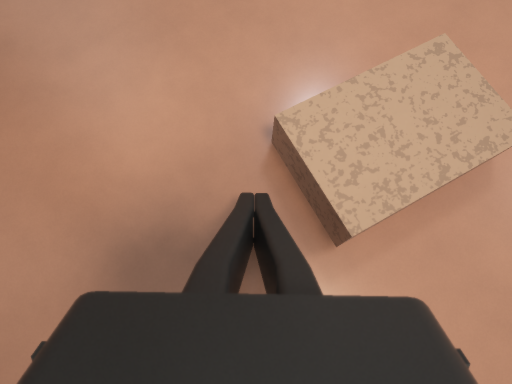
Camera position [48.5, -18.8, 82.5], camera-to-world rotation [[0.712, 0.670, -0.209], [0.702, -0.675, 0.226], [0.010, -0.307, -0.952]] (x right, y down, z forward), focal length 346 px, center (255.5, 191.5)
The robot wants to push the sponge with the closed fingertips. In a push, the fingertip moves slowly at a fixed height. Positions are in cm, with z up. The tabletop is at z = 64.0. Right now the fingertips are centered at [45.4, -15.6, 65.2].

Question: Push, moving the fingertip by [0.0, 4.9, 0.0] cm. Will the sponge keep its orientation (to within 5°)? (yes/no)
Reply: no
